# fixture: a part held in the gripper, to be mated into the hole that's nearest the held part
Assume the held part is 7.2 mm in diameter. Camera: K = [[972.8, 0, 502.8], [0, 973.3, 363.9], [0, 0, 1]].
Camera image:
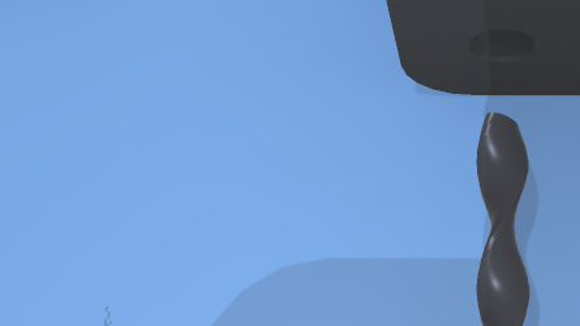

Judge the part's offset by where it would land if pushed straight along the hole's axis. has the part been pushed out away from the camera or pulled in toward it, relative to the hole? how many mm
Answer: pulled in toward the camera, 0.8 mm
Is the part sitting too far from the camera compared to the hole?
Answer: No
